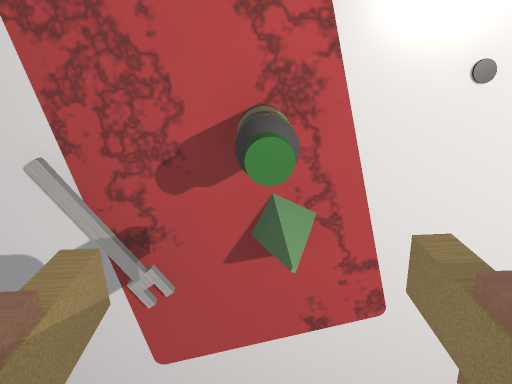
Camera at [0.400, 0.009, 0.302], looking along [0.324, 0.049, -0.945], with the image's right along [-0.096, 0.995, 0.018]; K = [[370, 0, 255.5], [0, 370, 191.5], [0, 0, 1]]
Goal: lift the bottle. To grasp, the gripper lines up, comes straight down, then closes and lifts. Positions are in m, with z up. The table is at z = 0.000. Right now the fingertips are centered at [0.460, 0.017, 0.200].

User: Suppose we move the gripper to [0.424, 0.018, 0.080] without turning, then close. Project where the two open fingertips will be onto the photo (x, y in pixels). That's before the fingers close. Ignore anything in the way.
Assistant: [180, 111] and [340, 104]

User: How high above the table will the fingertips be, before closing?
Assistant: 0.080 m

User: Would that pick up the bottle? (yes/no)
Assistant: no

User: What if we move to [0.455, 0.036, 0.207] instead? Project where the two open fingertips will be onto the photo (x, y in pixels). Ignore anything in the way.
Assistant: [160, 277] and [479, 264]

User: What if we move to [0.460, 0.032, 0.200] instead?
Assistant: [153, 277] and [451, 264]
